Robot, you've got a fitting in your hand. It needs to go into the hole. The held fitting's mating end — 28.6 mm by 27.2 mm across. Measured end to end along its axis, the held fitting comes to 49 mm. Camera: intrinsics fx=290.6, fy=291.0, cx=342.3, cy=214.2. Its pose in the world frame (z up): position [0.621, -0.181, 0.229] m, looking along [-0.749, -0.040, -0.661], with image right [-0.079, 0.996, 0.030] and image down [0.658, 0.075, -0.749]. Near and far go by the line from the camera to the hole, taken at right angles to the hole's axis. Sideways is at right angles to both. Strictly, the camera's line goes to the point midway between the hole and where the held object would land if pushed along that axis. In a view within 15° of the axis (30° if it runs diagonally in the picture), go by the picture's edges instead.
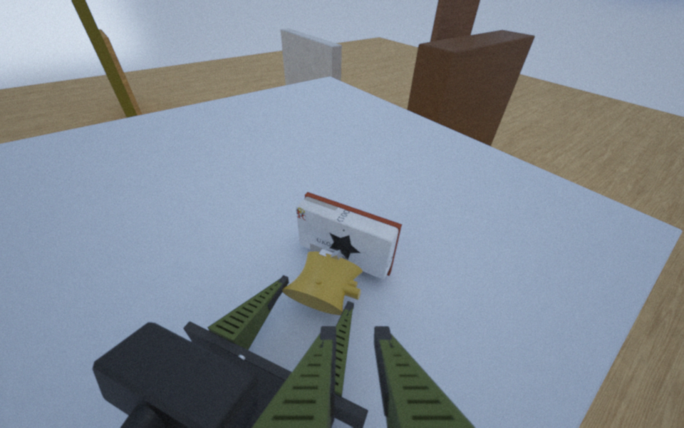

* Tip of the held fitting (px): (337, 256)
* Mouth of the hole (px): (343, 246)
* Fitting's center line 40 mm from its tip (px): (316, 292)
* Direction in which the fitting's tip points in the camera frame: [0.39, -0.60, 0.70]
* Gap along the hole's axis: 0.0107 m
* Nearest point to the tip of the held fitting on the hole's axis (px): (337, 254)
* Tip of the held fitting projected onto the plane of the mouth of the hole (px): (343, 248)
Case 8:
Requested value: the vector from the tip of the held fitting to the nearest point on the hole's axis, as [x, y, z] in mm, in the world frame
[0.0, -0.1, 2.8]
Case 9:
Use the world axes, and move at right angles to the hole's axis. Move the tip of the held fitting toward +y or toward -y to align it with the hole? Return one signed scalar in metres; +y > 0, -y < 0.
-0.0001
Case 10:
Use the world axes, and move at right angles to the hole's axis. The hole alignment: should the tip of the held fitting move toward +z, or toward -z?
+z
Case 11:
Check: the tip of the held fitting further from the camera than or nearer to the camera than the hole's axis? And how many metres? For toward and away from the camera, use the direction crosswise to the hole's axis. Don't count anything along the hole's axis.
Further, 0.0026 m
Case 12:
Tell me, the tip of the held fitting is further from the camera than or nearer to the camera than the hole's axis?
Further
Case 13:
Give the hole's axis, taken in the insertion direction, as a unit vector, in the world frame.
[-0.93, 0.38, 0.00]
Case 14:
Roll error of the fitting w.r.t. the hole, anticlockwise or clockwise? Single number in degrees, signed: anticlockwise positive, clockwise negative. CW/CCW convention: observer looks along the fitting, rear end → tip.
4
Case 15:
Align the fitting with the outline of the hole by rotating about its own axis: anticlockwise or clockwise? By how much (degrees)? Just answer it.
Clockwise, 4°
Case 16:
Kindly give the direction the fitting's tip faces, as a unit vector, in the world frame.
[-0.95, 0.32, 0.00]
